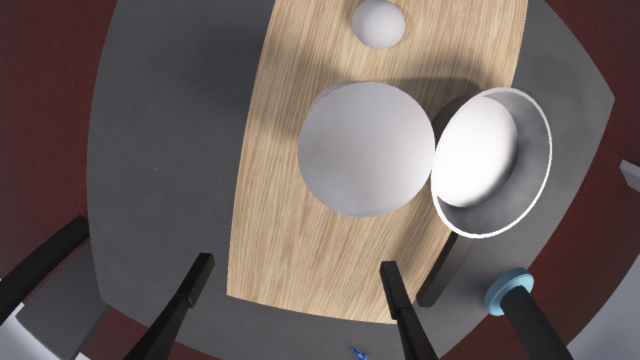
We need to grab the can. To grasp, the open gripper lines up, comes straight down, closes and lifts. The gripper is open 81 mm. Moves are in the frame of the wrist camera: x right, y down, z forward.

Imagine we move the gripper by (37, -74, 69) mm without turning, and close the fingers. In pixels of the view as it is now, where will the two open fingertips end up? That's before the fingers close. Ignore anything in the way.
(299, 131) and (407, 136)

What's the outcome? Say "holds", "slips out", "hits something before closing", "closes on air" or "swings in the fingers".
holds

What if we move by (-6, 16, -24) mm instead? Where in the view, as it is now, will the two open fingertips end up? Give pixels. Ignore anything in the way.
(185, 306) and (374, 320)

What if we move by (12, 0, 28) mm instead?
(251, 247) and (389, 250)
